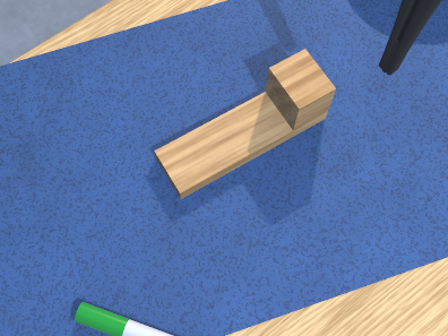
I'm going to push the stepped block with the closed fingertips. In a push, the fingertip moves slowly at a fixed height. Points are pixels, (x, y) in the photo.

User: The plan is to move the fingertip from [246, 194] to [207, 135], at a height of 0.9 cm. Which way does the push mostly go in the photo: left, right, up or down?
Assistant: up

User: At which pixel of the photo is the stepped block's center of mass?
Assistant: [264, 116]

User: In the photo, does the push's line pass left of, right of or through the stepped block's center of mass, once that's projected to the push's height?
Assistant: Left of it

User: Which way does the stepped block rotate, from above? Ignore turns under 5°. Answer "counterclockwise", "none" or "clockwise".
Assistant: clockwise
